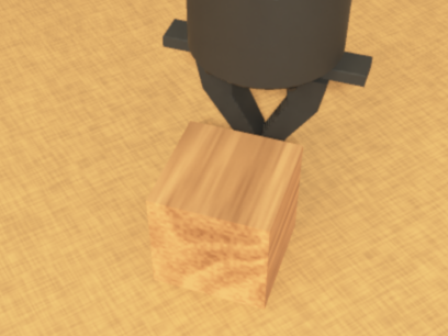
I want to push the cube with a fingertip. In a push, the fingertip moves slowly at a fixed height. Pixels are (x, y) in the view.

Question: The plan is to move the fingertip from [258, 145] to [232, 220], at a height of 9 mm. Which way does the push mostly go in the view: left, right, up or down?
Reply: down

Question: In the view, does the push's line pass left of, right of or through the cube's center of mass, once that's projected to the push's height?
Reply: Through it

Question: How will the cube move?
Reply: It slides along with almost no turn.
